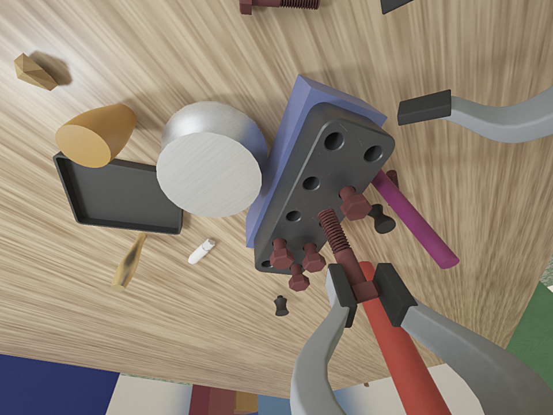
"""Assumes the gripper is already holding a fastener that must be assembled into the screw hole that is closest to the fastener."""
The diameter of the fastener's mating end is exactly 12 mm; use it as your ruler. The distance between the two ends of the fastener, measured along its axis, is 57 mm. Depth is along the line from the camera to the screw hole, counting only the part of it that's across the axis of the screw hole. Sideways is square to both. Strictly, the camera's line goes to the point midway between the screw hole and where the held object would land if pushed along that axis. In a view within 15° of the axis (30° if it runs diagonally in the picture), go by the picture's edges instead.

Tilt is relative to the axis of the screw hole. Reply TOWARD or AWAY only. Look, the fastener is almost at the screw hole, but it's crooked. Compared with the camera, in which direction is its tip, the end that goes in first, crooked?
TOWARD

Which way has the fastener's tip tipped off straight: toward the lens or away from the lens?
Toward the lens, by 20°.

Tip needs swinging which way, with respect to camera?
Away from the camera.

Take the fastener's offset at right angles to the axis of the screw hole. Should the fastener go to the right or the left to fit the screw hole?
It should go to the left.

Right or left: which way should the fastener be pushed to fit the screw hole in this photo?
It should be pushed to the left.

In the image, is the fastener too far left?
No

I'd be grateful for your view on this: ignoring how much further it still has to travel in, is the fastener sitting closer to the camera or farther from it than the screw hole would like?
farther

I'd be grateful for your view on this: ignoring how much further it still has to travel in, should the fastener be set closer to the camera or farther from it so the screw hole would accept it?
closer

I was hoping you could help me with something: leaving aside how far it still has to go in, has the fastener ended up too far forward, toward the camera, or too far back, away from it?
back
